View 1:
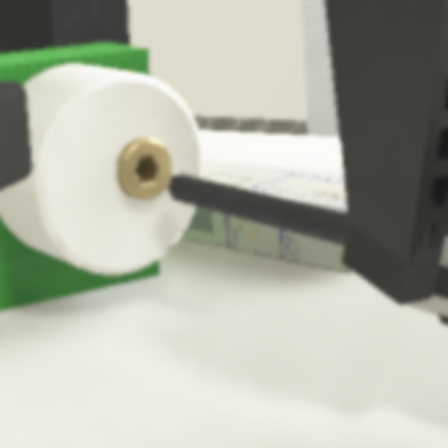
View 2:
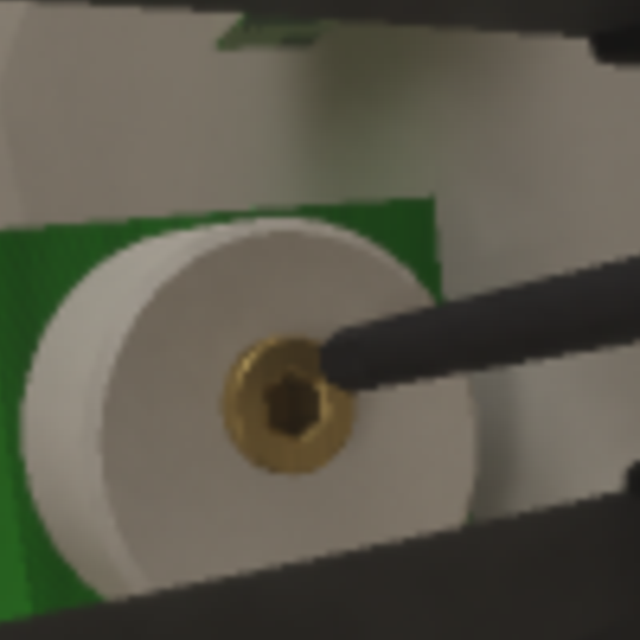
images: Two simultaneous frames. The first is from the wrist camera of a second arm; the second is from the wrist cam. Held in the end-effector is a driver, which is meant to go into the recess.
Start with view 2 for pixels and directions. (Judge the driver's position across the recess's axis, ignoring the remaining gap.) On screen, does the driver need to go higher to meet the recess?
No
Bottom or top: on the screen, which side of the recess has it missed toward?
top
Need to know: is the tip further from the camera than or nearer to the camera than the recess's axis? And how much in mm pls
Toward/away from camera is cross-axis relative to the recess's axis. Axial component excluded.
further, 3.0 mm
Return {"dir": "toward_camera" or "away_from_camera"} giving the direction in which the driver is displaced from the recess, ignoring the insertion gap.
{"dir": "away_from_camera"}
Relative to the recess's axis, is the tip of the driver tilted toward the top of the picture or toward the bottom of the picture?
down
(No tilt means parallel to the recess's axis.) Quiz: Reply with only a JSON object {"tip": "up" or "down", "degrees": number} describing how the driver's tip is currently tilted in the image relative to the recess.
{"tip": "down", "degrees": 6}
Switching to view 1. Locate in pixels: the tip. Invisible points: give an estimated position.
(176, 186)
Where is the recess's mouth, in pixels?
(148, 170)
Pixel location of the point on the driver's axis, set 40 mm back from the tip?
(304, 219)
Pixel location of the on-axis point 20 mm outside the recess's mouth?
(200, 184)
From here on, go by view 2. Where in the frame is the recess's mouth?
(296, 405)
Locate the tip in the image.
(343, 361)
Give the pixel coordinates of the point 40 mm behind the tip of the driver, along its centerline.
(556, 316)
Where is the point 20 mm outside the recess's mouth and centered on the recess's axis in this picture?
(383, 412)
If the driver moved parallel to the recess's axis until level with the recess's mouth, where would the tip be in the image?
(322, 360)
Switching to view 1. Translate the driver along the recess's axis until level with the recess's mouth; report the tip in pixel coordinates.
(163, 183)
